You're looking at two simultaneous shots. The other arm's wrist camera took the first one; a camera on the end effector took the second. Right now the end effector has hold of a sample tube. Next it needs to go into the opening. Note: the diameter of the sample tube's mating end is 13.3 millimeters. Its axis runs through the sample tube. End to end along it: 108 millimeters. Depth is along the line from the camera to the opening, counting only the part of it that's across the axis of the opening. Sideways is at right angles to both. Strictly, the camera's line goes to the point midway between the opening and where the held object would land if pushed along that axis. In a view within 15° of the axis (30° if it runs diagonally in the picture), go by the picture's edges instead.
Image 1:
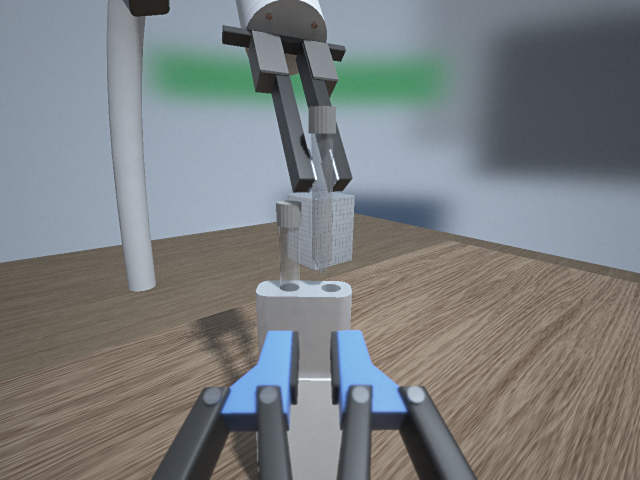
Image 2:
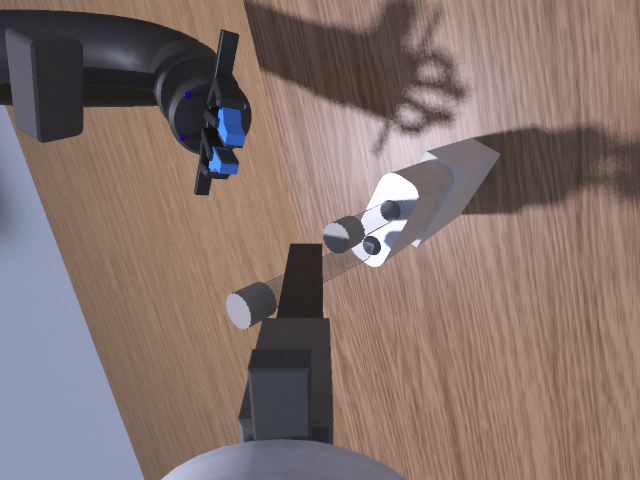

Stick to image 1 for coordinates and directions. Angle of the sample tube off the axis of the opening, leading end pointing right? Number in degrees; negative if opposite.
+1
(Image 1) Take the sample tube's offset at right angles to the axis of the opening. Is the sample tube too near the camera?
No
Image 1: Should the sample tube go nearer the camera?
Yes
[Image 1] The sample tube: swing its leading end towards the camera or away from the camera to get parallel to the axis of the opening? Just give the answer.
Towards
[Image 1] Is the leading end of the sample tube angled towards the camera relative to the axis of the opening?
No
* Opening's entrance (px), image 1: (330, 287)
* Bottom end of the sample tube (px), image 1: (322, 272)
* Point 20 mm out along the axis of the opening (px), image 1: (331, 260)
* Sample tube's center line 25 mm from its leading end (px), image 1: (322, 239)
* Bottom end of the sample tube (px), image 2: (371, 245)
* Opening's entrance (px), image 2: (371, 245)
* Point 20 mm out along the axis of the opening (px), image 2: (355, 255)
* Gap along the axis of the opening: 0.99 cm
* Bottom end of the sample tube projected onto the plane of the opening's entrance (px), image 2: (379, 241)
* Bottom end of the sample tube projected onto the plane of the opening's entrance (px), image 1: (322, 286)
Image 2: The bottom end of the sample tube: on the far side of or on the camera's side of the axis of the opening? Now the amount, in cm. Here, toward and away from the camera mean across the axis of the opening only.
0.68 cm to the camera's side
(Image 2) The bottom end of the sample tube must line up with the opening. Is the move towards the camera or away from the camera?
Away
